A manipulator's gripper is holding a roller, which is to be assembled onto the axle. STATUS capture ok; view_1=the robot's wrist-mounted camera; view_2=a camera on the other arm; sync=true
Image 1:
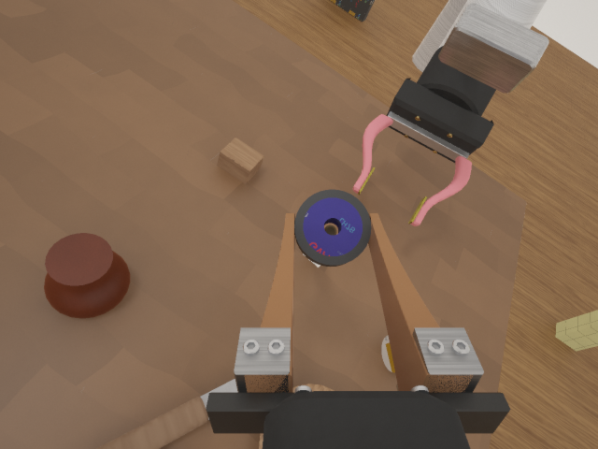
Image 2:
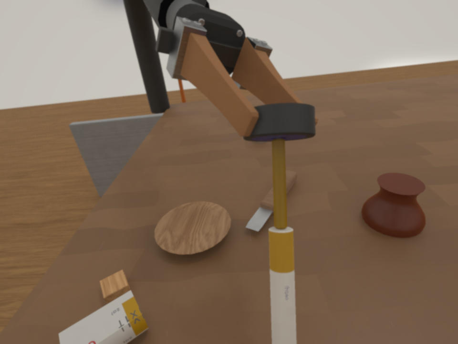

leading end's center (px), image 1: (330, 231)
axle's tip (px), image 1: (330, 231)
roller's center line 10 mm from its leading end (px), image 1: (331, 228)
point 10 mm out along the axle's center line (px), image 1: (332, 228)
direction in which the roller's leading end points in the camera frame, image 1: [0.00, 0.17, 0.98]
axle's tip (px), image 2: (278, 138)
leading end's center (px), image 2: (278, 138)
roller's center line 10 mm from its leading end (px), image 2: (278, 121)
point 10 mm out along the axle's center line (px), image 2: (277, 121)
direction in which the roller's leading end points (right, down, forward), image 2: [0.03, 1.00, 0.02]
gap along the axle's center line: 0.0003 m
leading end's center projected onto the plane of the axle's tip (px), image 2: (278, 138)
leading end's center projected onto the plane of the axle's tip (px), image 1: (330, 231)
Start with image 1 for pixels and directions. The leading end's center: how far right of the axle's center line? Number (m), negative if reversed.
-0.0002
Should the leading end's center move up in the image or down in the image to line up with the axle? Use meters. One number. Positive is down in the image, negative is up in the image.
0.0000
